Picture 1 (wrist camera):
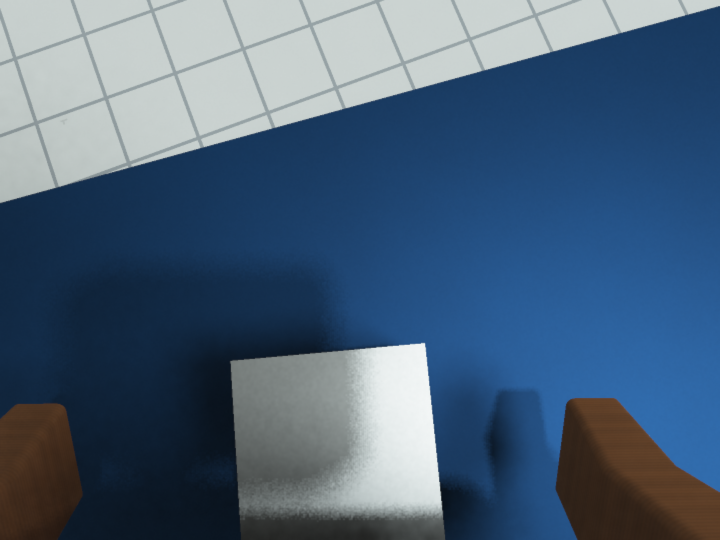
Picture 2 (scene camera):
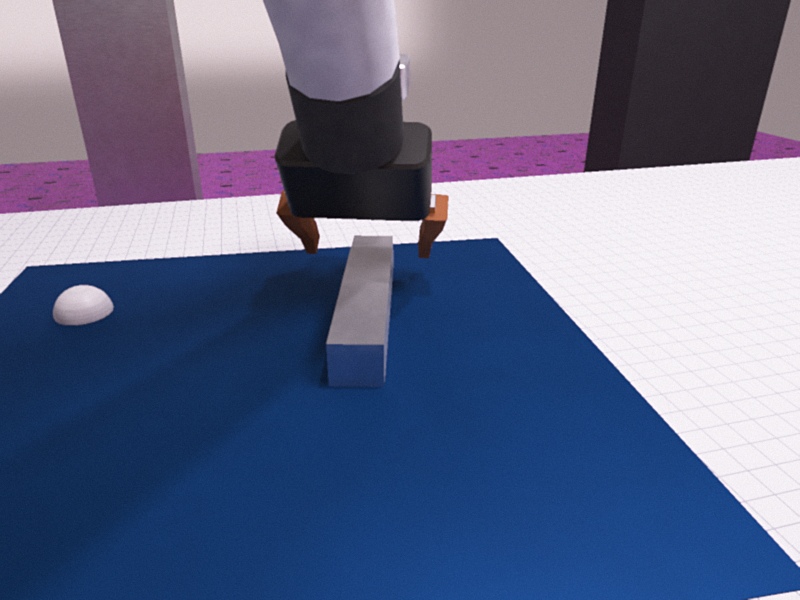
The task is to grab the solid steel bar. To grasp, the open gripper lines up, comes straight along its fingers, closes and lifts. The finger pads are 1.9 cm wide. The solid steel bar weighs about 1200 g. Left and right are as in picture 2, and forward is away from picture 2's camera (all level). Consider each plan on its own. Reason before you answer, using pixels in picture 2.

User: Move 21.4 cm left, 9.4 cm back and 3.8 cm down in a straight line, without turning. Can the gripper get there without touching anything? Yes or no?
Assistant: Path of the gripper's tip: (368, 246) to (41, 350)
Height above the table: 2.4 cm to -1.4 cm
After 2.2 cm, a finger hits the solid steel bar at (391, 254).
Answer: No

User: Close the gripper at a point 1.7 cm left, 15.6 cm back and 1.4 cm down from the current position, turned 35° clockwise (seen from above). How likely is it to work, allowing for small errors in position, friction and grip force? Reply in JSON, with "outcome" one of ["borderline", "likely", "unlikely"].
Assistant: Open fingertips: (278, 348) and (376, 399)
Their height above the table: 1.0 cm
Way in: clear.
The fingers overlap it by 1.1 cm from their tips.
They meet a corner or a slope.
That's too steep for friction to hold.
Answer: {"outcome": "unlikely"}

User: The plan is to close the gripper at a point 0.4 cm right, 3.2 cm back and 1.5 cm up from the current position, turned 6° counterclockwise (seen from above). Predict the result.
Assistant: Open fingertips: (315, 242) and (425, 242)
Their height above the table: 3.9 cm
Way in: clear.
Between the pads: nothing. They close 0.8 cm short of it.
Answer: The fingers miss it, and close on air.
